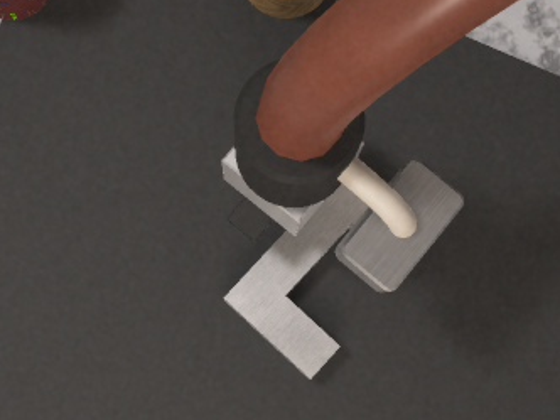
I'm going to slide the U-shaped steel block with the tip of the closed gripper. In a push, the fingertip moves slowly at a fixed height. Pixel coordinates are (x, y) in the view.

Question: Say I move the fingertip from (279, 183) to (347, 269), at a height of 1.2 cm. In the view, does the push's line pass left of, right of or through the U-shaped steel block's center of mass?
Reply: Right of it

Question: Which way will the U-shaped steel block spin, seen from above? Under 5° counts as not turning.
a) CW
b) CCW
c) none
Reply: a
